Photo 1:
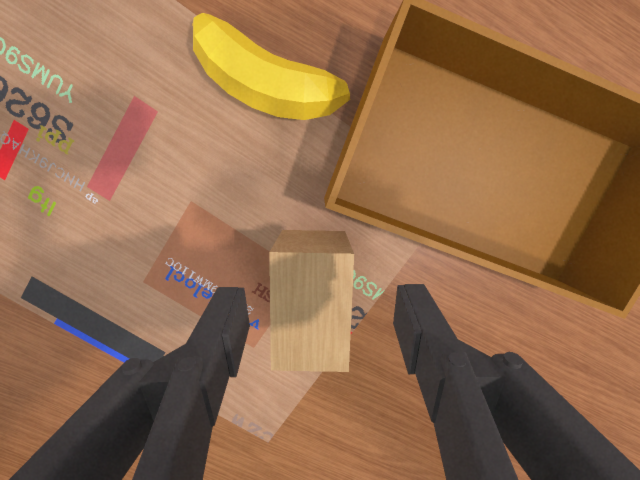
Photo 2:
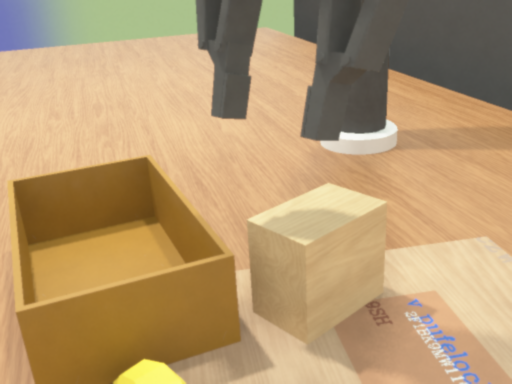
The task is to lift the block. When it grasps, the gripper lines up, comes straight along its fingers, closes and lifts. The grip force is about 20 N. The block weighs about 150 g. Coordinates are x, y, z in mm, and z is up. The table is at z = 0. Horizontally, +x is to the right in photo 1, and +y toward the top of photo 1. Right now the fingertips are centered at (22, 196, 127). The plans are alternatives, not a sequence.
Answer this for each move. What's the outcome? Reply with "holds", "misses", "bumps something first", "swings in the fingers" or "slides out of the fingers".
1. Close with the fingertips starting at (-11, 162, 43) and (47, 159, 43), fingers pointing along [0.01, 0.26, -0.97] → holds
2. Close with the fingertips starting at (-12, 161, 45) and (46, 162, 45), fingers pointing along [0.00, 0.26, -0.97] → holds
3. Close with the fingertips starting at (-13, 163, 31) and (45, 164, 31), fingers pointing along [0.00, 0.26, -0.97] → holds
